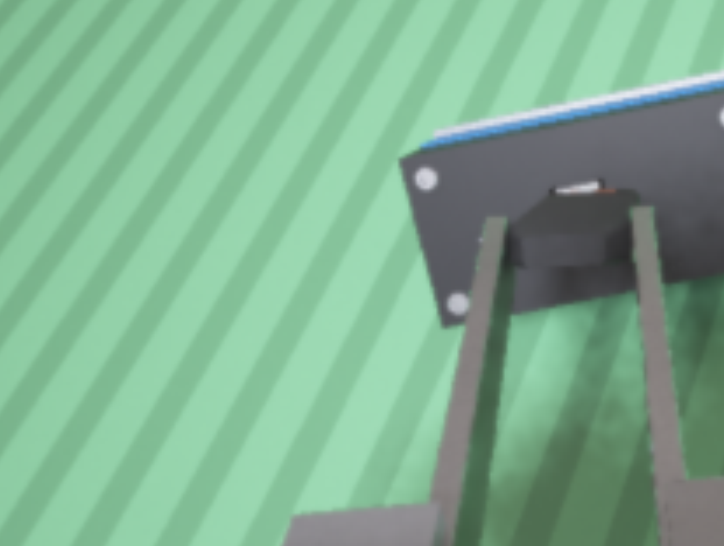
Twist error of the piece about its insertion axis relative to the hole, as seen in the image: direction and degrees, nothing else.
clockwise 8.4°
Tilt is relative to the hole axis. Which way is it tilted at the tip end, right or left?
right
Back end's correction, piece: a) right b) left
a
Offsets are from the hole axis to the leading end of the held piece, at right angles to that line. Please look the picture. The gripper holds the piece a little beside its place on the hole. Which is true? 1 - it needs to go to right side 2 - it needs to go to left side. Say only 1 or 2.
2
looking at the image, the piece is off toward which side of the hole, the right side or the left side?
the right side
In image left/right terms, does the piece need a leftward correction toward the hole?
Yes
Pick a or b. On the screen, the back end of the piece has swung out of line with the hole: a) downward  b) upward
b
